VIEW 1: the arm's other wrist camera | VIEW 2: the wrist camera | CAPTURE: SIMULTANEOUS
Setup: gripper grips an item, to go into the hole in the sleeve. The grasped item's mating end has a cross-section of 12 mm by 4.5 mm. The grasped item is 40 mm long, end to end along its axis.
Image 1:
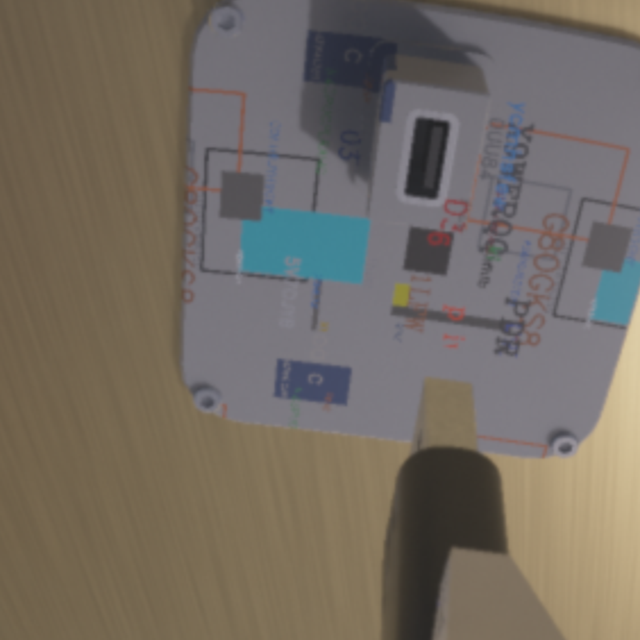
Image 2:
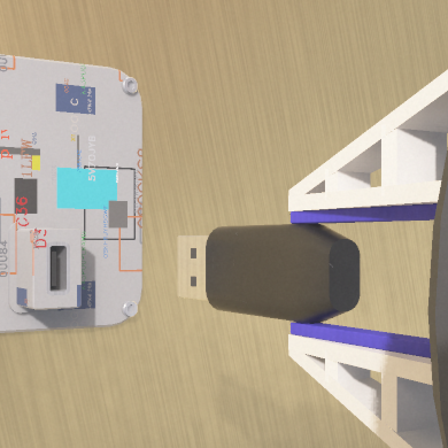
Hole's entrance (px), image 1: (427, 158)
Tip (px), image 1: (437, 430)
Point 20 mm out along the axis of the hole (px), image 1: (431, 216)
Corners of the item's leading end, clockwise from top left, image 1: (424, 374), (473, 381), (449, 482), (404, 476)
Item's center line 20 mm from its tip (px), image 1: (442, 577)
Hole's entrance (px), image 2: (58, 268)
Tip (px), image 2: (186, 266)
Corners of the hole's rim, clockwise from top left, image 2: (49, 246), (66, 246), (66, 290), (49, 291)
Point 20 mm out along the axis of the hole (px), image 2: (90, 271)
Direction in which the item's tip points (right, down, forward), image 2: [-0.42, 0.00, 0.91]
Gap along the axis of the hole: 6.2 cm
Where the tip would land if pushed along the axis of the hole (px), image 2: (58, 258)
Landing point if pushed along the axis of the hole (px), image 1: (424, 175)

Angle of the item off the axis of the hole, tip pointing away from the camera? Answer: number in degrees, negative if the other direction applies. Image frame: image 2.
0

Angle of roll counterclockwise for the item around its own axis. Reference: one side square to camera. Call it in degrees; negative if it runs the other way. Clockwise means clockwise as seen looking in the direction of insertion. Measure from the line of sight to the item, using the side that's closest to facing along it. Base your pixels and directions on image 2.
4
